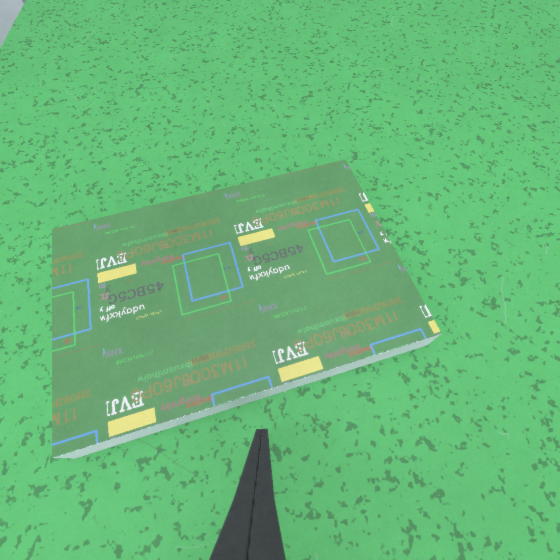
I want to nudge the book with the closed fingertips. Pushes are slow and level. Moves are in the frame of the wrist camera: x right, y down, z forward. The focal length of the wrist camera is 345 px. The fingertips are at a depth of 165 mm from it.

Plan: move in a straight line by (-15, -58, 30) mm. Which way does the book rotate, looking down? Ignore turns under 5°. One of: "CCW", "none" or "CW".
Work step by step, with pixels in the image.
The push goes from (262, 434) to (238, 308).
In the image, it goes mostly up.
The center of mass is at (232, 285).
The push's line passes through the center of mass.
Pushing up, through the center of mass, slides it with almost no turn.
Answer: none
